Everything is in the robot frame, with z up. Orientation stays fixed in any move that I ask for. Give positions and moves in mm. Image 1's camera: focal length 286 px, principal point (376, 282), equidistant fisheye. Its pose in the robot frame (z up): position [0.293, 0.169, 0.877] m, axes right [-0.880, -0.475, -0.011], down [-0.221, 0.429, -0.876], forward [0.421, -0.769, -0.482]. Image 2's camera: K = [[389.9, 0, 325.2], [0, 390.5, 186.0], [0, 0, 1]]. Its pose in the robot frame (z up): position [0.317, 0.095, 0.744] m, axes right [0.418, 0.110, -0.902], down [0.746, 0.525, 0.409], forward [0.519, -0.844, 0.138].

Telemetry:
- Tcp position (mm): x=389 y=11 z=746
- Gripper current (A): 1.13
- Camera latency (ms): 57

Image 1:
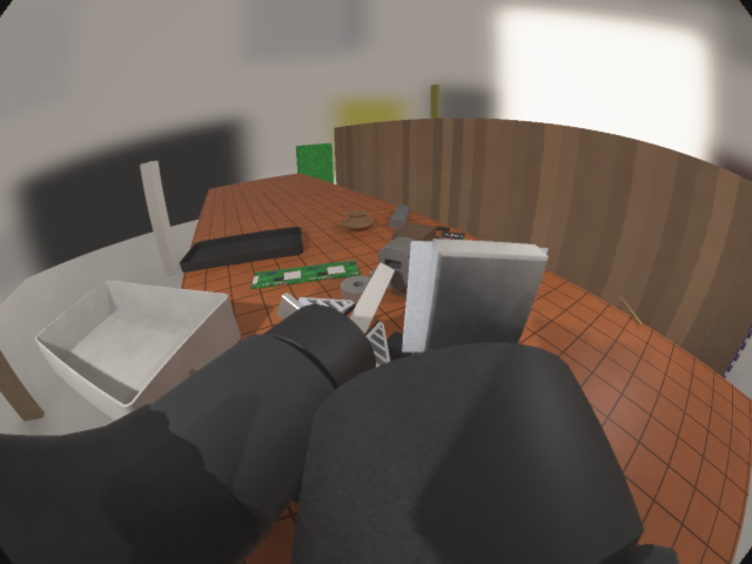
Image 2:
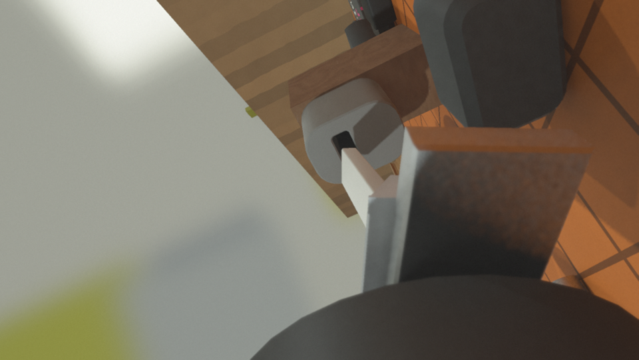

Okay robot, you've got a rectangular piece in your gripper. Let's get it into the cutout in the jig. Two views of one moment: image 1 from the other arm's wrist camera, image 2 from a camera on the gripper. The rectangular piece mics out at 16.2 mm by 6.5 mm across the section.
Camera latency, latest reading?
57 ms

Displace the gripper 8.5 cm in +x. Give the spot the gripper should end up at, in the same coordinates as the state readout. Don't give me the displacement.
x=474 y=11 z=746
